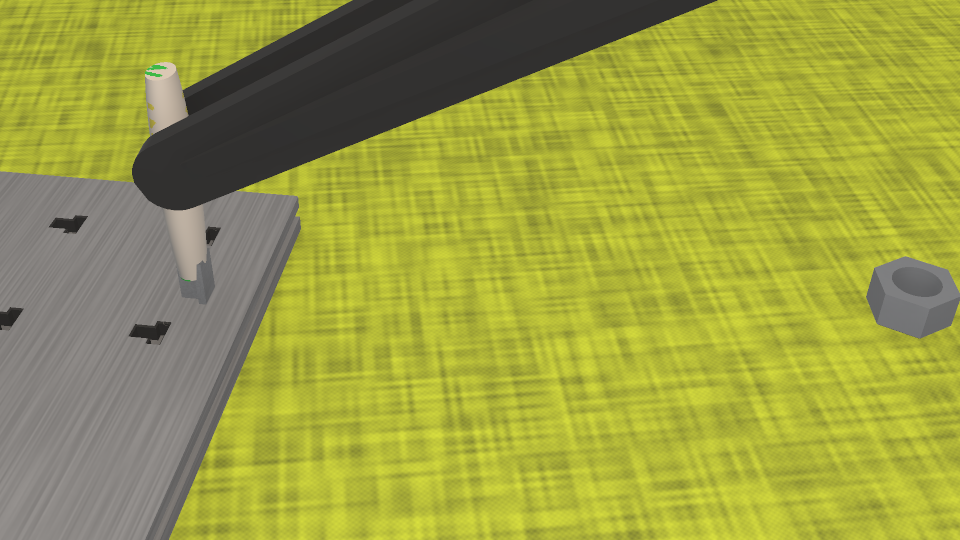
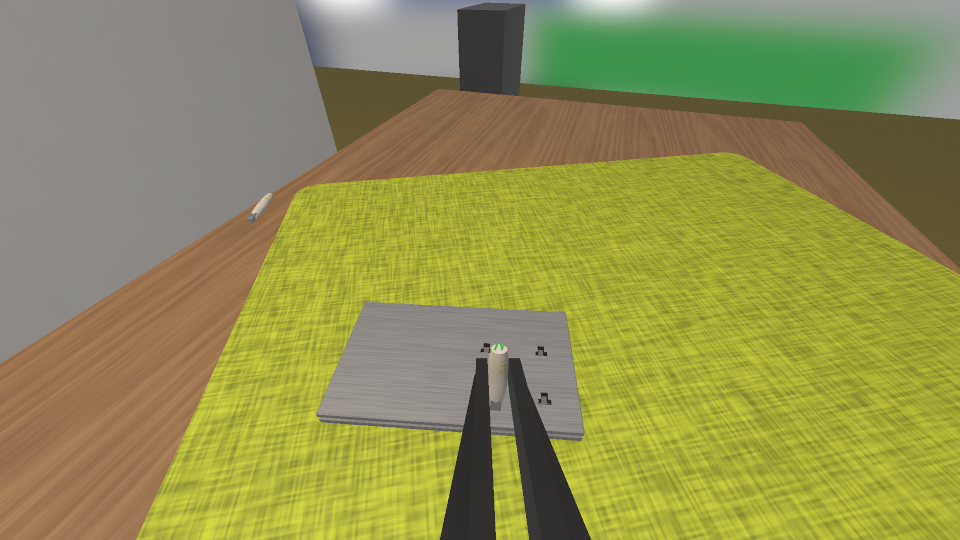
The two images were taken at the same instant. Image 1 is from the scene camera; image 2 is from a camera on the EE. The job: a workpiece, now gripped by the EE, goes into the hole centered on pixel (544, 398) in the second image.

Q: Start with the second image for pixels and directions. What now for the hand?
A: Shift the workpiece 19.7 mm right and 10.1 mm farther from the camera. Then guide it straight in.
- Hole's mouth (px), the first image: [201, 235]
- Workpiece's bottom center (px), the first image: [197, 295]
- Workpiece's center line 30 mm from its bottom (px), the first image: [170, 131]
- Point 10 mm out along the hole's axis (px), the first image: [193, 187]
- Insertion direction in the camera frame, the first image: [-0.02, 0.80, 0.60]
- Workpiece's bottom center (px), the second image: [495, 405]
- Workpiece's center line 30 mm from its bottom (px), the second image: [498, 364]
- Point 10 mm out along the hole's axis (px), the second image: [547, 386]
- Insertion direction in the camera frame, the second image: [0.00, 0.75, 0.66]
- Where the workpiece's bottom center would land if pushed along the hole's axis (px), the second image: [495, 410]
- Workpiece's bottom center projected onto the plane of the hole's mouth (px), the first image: [200, 314]

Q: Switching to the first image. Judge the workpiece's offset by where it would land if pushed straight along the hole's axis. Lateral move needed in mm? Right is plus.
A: 2.1 mm
